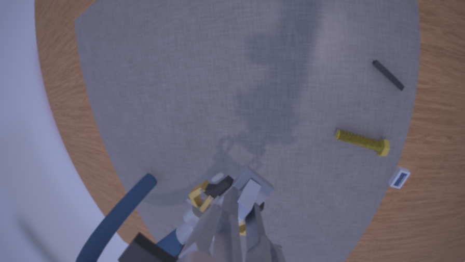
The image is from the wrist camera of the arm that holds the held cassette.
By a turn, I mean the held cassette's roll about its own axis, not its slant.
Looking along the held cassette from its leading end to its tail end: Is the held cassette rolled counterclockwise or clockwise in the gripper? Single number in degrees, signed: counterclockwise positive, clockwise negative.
-11.5
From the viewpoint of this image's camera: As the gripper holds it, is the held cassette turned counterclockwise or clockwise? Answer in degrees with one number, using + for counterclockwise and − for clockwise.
11.5
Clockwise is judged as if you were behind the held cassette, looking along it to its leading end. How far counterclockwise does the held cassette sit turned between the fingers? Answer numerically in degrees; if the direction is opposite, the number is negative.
11.5
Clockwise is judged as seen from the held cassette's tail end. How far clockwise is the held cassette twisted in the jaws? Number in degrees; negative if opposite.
-11.5
